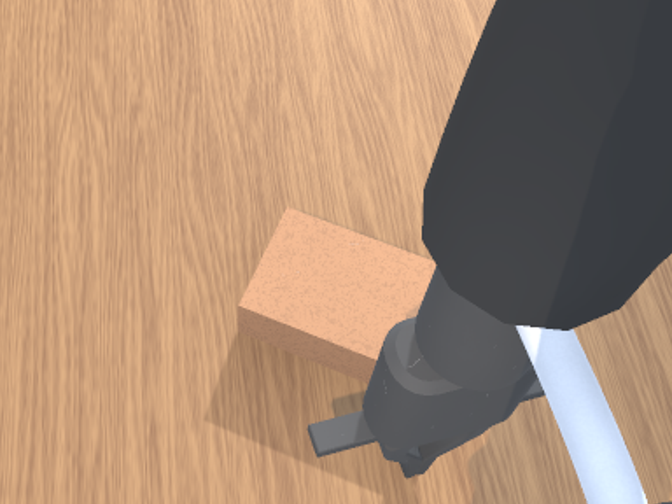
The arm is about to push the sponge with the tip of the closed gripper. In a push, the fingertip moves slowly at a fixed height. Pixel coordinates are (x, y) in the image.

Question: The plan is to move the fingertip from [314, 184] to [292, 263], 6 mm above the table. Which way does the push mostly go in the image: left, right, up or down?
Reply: down

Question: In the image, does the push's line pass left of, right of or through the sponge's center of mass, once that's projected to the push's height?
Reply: Left of it

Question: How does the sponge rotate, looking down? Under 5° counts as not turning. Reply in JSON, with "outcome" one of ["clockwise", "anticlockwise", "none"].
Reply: {"outcome": "anticlockwise"}
